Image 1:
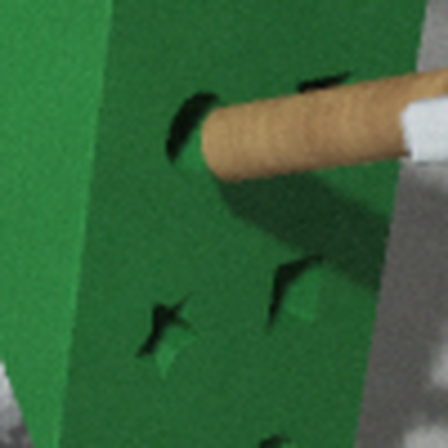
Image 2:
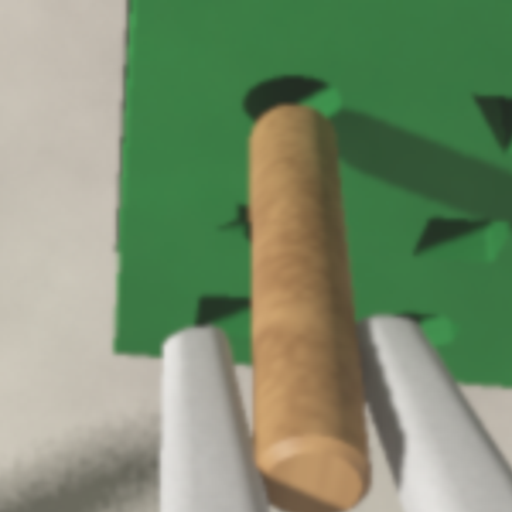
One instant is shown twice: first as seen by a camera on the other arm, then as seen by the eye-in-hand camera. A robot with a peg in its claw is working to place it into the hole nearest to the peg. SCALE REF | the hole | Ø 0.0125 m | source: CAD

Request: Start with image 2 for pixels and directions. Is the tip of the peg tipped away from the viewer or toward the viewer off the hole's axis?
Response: Away
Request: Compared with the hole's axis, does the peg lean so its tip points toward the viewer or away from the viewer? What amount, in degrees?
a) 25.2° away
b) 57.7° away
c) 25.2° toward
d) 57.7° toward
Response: a
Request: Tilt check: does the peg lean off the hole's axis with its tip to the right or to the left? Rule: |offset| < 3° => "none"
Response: none
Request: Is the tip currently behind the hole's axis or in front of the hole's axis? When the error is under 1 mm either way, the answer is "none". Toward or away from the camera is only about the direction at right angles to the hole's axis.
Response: none
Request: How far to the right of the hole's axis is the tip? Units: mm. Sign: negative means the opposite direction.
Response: +0.2
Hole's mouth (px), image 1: [196, 132]
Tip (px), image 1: [222, 145]
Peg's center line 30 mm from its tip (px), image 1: [386, 119]
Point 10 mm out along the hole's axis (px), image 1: [248, 154]
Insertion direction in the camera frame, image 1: [-0.66, -0.26, 0.70]
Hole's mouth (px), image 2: [291, 104]
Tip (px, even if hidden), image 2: [293, 136]
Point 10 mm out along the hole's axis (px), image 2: [291, 168]
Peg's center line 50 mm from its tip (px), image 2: [307, 398]
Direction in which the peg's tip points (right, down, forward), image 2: [0.17, -0.57, 0.80]
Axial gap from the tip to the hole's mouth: 4.9 mm
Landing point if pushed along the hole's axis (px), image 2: [293, 105]
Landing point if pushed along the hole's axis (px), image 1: [197, 134]
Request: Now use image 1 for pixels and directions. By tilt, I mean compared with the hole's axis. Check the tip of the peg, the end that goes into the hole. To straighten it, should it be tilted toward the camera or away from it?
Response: Toward the camera
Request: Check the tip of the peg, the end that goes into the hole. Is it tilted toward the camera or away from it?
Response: Away from it
